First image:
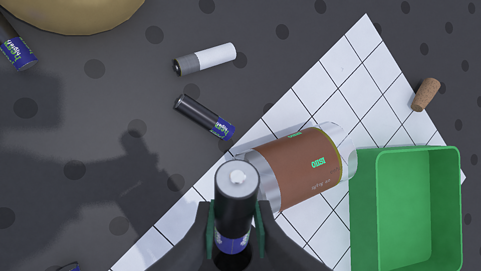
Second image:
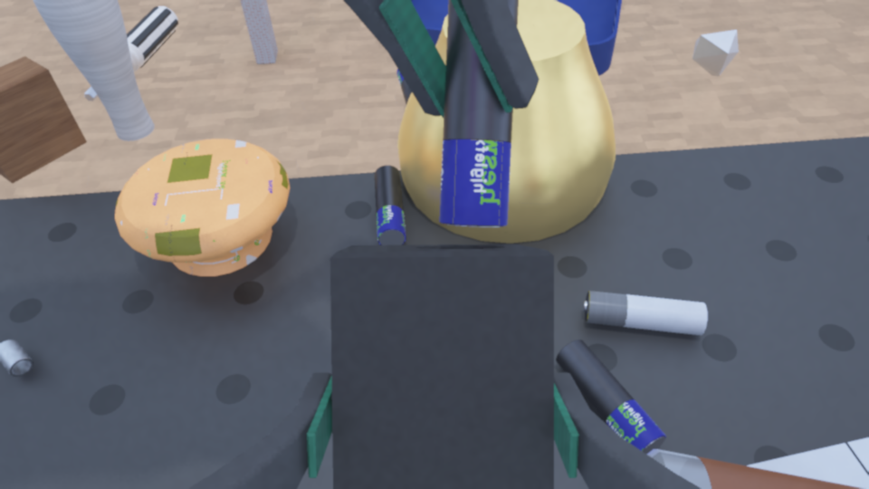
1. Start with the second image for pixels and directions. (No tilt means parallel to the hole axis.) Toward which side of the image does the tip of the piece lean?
Left
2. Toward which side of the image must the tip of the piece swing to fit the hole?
Right
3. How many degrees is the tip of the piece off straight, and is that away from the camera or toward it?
3°, away from the camera
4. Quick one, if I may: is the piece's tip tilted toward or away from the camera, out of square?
Away
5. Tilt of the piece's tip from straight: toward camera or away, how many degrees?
Away, 3°
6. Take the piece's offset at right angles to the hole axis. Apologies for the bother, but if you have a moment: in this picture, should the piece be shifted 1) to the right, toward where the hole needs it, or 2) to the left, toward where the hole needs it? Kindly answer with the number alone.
2
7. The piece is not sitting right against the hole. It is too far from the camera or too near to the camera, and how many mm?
Too far from the camera, by 3.9 mm.
